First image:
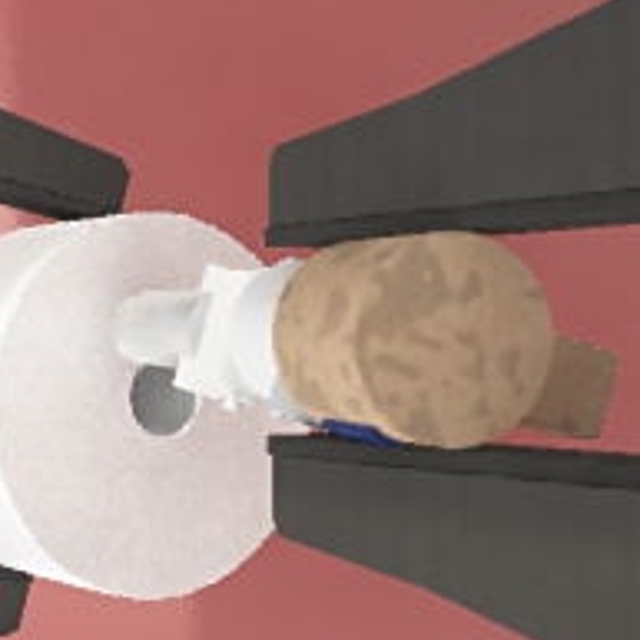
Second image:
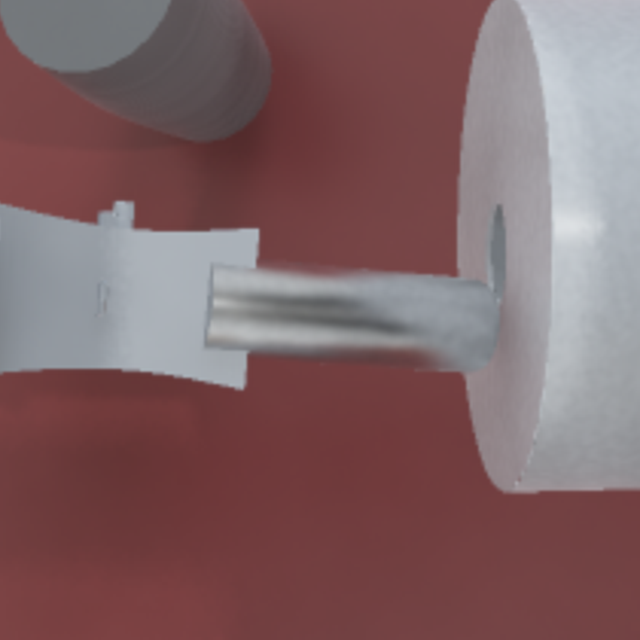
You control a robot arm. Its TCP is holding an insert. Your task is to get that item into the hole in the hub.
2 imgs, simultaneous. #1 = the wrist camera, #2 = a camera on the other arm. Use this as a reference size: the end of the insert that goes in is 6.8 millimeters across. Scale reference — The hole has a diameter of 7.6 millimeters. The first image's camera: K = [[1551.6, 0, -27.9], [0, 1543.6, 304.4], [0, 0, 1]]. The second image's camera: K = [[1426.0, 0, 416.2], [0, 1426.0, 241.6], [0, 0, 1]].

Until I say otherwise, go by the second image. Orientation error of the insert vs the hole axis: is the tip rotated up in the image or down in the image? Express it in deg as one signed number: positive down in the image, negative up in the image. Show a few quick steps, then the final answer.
Tip at (481, 326)
30 mm back along its center line: (58, 293)
If it were straight, that would be at (55, 330)
The difference has a component of 38.8 px up in the image
At about 14.98 px/mm, that's 38.8 / 14.98 = 2.6 mm
Its back end leans asin(2.6 / 30) = 5° that way, so its tip points down in the image
So: 5
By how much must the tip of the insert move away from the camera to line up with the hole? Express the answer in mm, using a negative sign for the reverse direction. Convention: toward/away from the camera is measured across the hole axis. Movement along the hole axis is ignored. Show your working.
The second image: tip at (481, 326), hole at (495, 253)
The first image: tip at (143, 328), hole at (165, 397)
Let g be the gap along the axis, d the offset away from the second image's camera, and s the offset downward in the second image
s ≈ 5.4 mm
In the second image it looks 1.0 mm out along the axis: 0.98 g + 0.19 d = 1.0
In the first image it looks -2.4 mm out along the axis: 0.57 g + 0.8 d + 0.15 s = -2.4
Solving: g = 2.1 mm, d = -5.5 mm
So: 5.5
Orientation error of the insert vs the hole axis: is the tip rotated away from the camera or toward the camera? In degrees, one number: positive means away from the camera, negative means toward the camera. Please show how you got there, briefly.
If it were straight, the insert would be seen about 80° from end-on
It's seen about 65° from end-on
Its back end leans 80 - 65 = 15° toward the camera, so its tip points away from the camera
So: 15
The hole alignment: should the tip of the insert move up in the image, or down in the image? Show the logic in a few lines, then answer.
Tip at (481, 326), hole at (495, 253)
Gap along the axis ≈ 2.1 mm
Pushed straight in, it lands at (510, 326)
Its miss has a component of 73.2 px down in the image
Scale that way ≈ 13.46 px/mm
Offset = 73.2 / 13.46 = 5.4 mm
So: up
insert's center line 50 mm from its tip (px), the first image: (401, 337)
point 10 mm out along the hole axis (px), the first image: (229, 400)
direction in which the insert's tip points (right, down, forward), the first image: [-0.22, 0.00, 0.98]
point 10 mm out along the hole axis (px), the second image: (365, 253)
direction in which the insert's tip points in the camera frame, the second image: [0.92, 0.09, 0.37]
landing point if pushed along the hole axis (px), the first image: (130, 328)
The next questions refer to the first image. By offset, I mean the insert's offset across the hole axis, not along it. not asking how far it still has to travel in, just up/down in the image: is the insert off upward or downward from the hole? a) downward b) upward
b
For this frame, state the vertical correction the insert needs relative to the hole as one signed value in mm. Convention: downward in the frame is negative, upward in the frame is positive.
-6.6 mm
